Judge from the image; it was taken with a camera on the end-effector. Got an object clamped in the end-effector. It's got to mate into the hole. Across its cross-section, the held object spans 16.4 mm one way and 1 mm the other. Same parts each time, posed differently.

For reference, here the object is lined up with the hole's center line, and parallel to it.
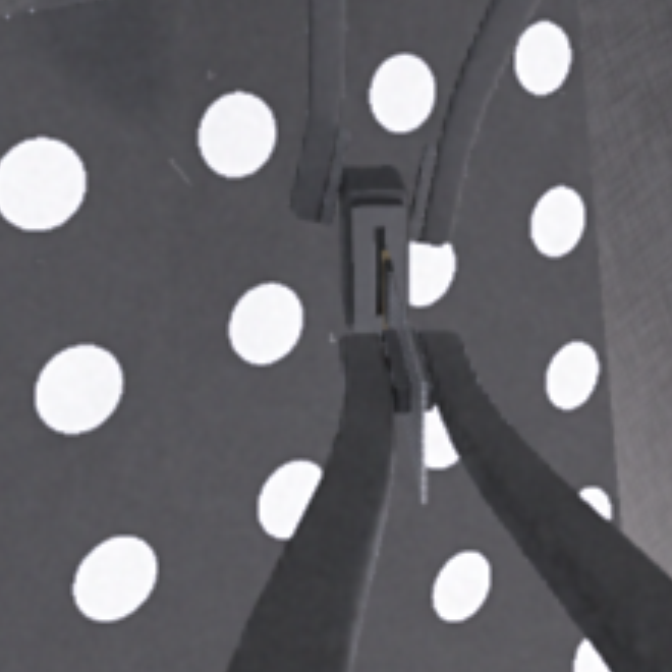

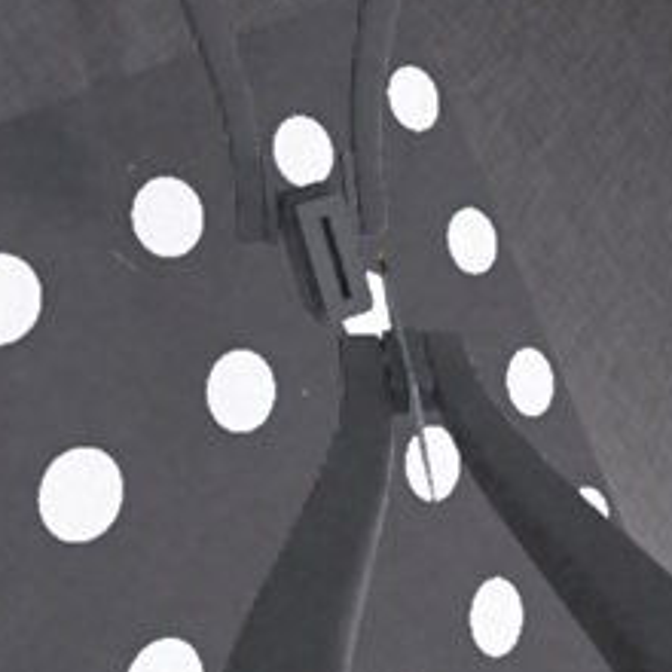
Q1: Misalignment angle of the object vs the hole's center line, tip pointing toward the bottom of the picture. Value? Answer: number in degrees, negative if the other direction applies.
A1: -13

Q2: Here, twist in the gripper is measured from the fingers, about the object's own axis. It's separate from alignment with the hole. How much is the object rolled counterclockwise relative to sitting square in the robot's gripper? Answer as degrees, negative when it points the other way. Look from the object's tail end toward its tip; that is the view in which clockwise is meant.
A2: 8

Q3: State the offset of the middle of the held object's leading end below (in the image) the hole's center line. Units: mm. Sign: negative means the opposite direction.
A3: 3

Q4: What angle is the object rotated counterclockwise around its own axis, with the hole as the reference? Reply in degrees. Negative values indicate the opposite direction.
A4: -5

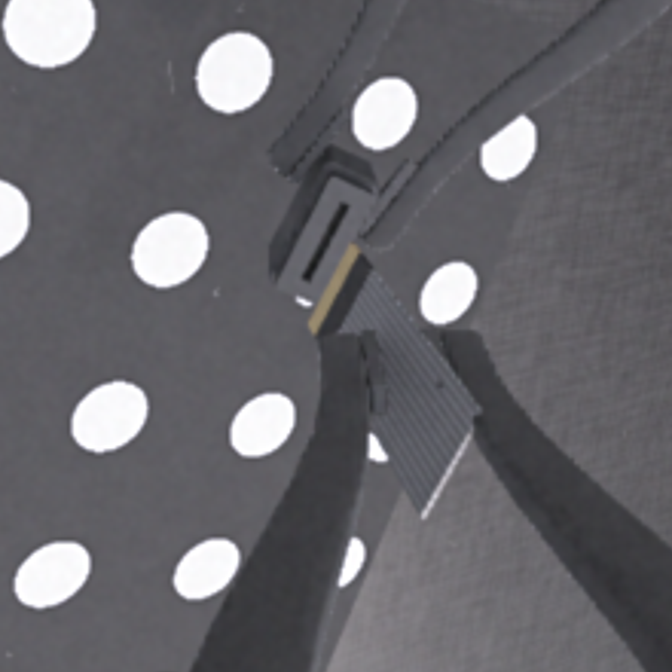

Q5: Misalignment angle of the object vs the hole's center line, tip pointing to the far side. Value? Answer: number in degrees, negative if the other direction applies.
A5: -10

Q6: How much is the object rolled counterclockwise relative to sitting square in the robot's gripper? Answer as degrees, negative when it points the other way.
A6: -29

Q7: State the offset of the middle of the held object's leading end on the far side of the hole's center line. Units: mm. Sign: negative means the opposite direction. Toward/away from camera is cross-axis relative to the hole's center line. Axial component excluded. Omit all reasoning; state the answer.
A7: 0

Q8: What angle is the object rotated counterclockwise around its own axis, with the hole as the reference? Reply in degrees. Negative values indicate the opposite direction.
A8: 0
